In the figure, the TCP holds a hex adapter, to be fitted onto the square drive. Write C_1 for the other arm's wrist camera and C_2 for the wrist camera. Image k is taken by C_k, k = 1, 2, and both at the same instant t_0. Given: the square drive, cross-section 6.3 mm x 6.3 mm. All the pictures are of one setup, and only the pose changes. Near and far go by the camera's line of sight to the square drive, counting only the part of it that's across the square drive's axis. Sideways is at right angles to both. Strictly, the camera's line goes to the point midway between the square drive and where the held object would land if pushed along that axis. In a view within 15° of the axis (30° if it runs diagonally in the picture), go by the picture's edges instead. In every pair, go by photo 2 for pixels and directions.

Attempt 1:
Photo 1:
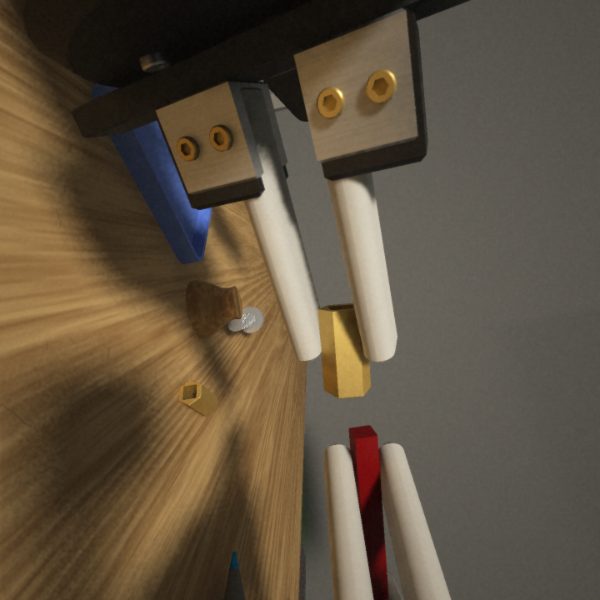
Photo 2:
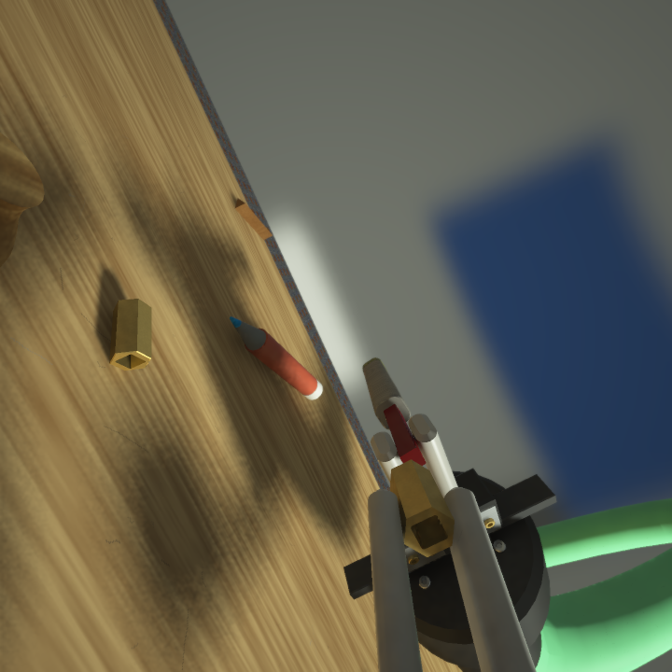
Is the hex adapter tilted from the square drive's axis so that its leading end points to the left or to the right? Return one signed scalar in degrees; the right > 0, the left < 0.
-0.5
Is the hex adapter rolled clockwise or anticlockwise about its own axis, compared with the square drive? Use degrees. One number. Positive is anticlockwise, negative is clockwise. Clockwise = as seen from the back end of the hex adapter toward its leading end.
-5.8
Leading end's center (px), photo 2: [409, 479]
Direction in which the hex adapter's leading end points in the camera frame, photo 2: [-0.01, -0.15, 0.99]

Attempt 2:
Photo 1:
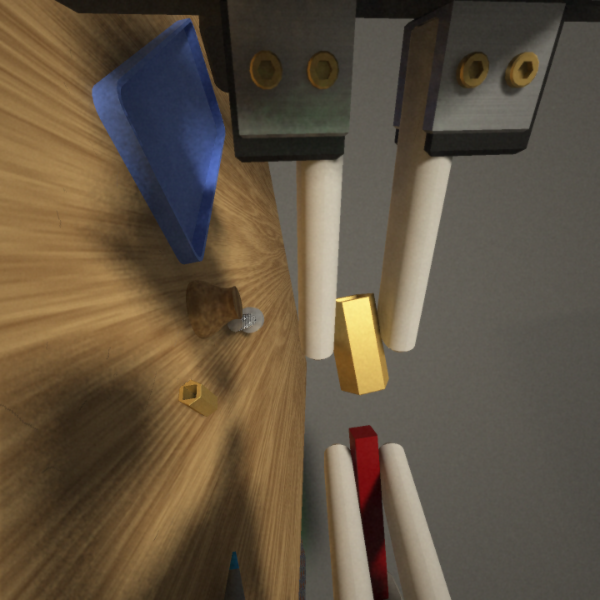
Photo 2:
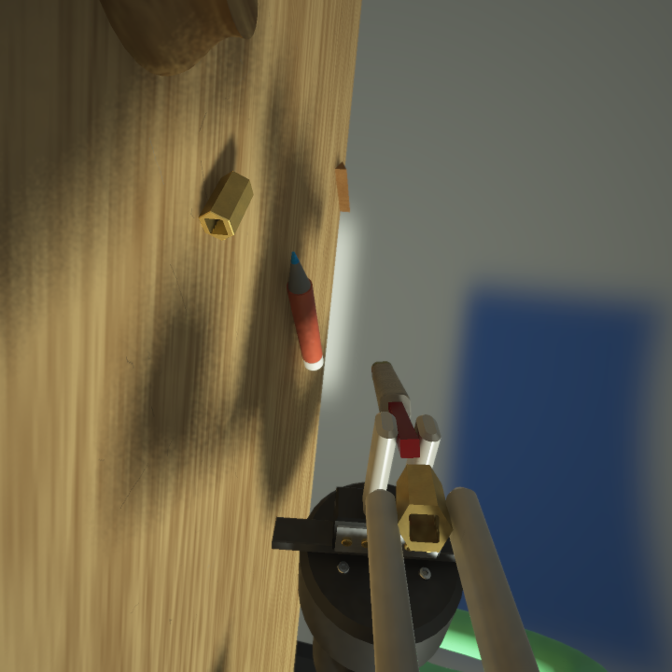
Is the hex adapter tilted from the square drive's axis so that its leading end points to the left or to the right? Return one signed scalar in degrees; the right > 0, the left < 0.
5.6
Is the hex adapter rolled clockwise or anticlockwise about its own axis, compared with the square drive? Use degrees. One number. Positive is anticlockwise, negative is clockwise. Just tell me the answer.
-0.8
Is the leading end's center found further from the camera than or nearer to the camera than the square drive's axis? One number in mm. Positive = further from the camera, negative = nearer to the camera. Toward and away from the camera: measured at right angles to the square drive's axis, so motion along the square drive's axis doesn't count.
4
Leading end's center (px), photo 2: [418, 482]
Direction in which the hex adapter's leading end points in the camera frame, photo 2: [0.16, -0.08, 0.98]

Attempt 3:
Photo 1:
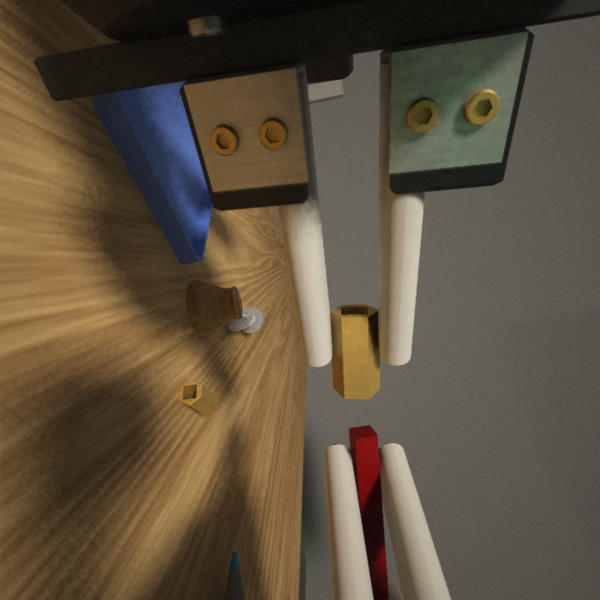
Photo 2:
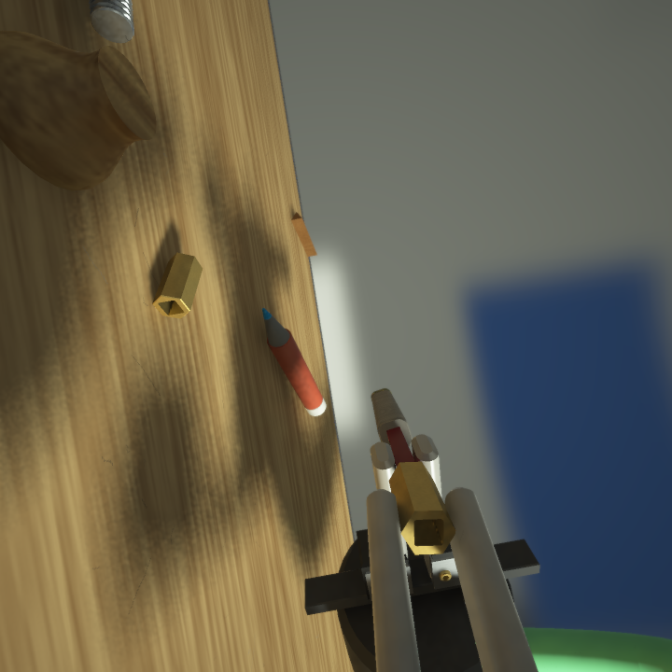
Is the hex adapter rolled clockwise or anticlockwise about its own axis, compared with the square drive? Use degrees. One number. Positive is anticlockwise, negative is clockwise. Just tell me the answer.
-15.9
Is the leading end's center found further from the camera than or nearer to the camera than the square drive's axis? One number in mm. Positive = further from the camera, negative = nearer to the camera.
-3
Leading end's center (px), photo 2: [410, 479]
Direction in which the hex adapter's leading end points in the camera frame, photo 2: [0.01, -0.16, 0.99]

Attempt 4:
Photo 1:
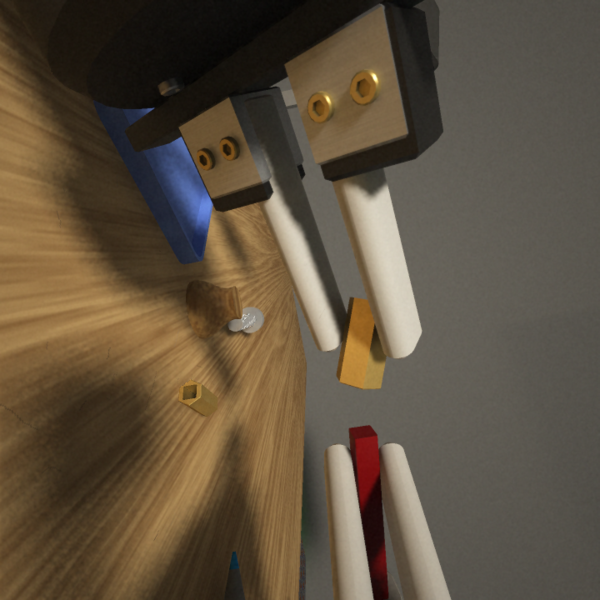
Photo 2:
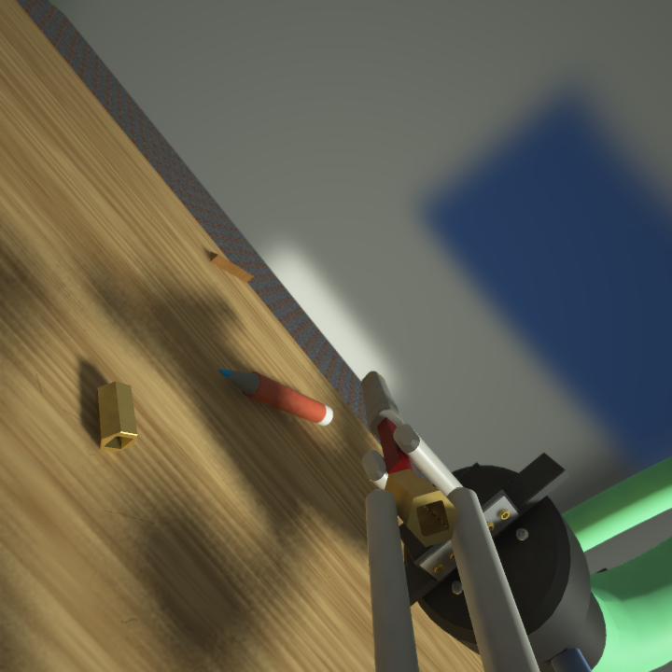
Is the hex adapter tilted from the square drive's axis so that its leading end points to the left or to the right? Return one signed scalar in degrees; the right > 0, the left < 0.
-12.0
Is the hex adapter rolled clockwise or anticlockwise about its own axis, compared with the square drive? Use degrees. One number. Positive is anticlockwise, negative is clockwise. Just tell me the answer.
-35.4
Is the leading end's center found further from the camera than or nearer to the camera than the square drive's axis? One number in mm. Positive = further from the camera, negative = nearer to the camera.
-1
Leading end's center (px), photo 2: [403, 490]
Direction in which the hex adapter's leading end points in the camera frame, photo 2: [-0.12, 0.12, 0.98]
